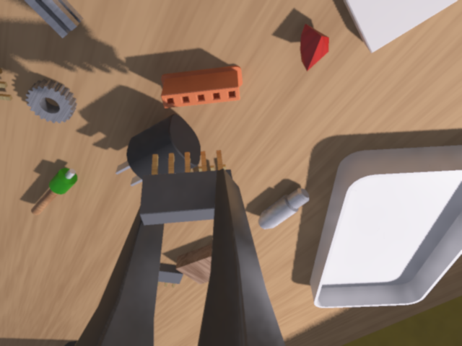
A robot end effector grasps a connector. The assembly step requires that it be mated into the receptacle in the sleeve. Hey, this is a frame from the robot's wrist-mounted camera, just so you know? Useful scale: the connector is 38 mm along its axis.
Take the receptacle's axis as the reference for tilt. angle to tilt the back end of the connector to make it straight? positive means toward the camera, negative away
+4°
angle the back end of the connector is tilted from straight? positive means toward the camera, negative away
-4°
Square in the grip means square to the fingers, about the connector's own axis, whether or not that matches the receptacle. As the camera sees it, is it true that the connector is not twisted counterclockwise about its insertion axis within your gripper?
Yes
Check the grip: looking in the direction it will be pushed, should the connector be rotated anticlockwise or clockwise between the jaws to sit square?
It should be rotated anticlockwise between the jaws.
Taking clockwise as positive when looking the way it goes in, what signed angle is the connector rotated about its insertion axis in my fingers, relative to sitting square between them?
31°
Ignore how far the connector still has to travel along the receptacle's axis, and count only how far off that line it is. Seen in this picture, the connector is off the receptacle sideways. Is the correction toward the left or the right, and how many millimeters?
Toward the right, 3.7 mm
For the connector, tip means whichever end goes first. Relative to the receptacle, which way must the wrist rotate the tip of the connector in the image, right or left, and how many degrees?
Right, 6 degrees
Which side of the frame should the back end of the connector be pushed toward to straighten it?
Left
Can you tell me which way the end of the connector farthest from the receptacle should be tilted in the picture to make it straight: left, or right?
Left
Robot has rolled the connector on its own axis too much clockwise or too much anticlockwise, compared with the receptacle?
clockwise
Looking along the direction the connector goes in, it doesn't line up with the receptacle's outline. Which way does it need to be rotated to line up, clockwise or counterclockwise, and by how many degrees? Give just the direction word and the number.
counterclockwise 7
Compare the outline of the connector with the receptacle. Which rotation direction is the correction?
Counterclockwise
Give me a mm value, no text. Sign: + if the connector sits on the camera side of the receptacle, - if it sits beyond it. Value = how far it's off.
-20.4
